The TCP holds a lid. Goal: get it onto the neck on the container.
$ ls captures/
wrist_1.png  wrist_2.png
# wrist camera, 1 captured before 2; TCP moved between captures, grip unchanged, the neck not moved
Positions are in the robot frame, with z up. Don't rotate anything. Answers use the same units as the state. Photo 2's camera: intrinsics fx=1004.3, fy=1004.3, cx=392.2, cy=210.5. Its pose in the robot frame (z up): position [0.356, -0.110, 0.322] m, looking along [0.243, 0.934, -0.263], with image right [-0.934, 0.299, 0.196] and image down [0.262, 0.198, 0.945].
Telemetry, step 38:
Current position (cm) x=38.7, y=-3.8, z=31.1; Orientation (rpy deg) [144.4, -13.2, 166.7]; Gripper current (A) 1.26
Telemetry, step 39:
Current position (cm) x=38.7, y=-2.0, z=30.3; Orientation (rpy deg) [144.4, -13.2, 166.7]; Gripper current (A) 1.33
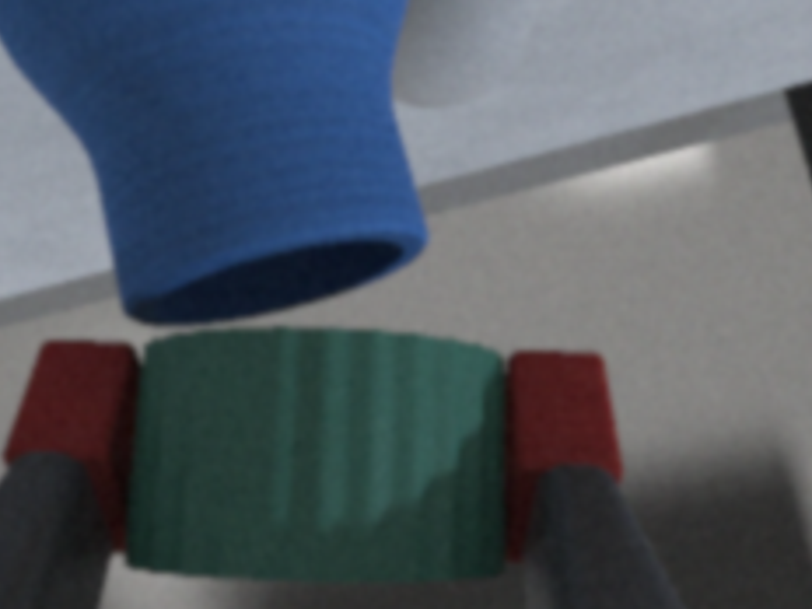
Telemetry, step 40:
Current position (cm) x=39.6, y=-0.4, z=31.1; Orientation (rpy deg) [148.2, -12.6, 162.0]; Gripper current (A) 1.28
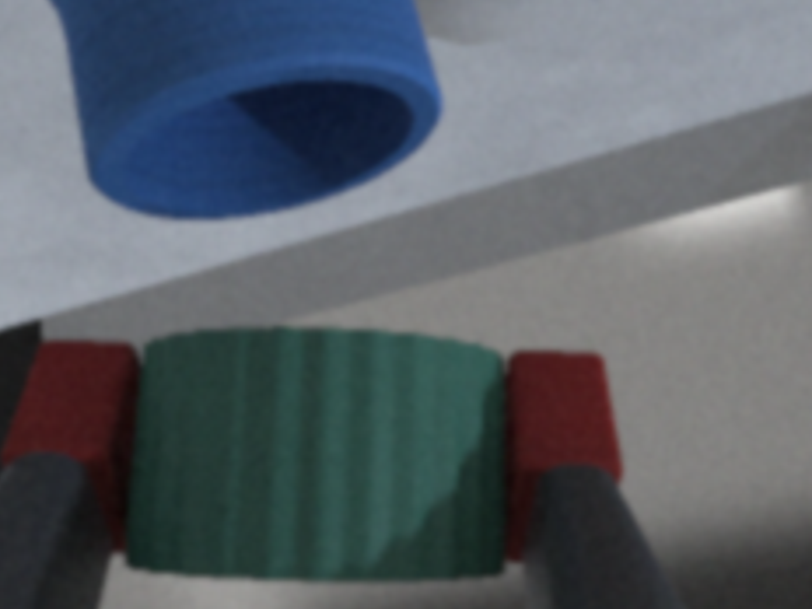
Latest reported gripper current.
1.28 A
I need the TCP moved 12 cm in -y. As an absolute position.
x=39.6, y=-12.4, z=31.1
